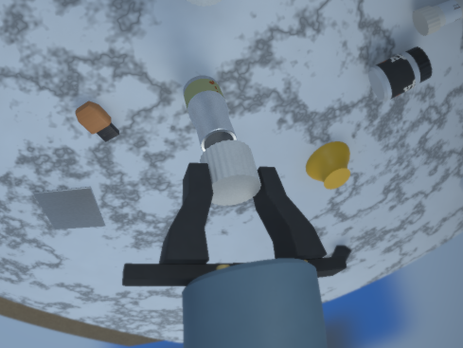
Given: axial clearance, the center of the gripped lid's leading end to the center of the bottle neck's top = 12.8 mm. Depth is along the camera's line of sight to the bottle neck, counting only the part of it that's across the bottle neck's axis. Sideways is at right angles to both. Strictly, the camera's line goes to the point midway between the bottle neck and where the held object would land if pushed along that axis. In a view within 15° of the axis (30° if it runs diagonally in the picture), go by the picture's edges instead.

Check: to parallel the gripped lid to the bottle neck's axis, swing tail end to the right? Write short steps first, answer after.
Leading end at x=225, y=157
10 mm back along its center line: x=229, y=174
If it were straight, that would be at x=230, y=173
The difference has a component of 0.9 px to the left
At about 2.05 px/mm, that's 0.9 / 2.05 = 0.4 mm
Its tail end leans asin(0.4 / 10) = 2° that way, so its leading end points to the right
So: yes
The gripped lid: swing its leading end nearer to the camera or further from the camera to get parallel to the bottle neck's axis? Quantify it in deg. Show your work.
If it were straight, the gripped lid would be seen about 48° from end-on
It's seen about 54° from end-on
Its tail end leans 54 - 48 = 6° further from the camera, so its leading end points nearer to the camera
So: further, 6°
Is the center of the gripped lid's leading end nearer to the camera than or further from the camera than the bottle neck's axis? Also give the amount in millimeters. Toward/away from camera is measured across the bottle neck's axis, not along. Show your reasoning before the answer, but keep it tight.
Leading end at x=225, y=157, bottle neck at x=219, y=143
Gap along the axis ≈ 12.8 mm
Pushed straight on, it lands at x=220, y=140
Its miss has a component of 2.7 px nearer to the camera
Scale that way ≈ 1.36 px/mm
Offset = 2.7 / 1.36 = 2.0 mm
So: nearer, 2.0 mm
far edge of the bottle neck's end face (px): x=222, y=155
